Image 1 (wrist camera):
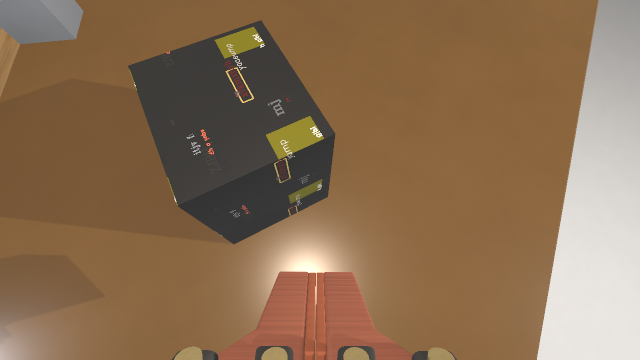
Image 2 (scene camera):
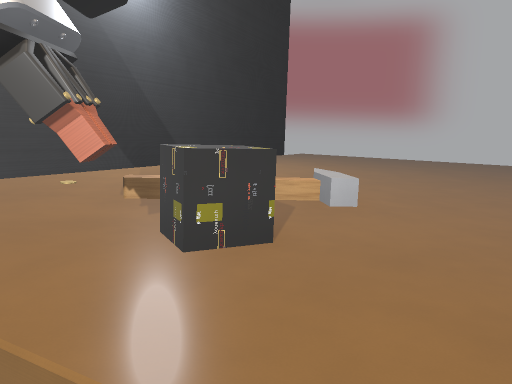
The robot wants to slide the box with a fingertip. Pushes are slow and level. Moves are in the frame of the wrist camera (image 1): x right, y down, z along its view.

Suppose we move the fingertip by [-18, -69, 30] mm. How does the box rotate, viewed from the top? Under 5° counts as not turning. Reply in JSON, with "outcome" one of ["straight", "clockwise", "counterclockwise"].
{"outcome": "counterclockwise"}

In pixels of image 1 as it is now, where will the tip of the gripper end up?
[274, 100]

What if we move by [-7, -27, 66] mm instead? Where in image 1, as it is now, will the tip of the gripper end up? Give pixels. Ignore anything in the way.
[305, 198]

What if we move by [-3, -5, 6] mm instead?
[307, 276]
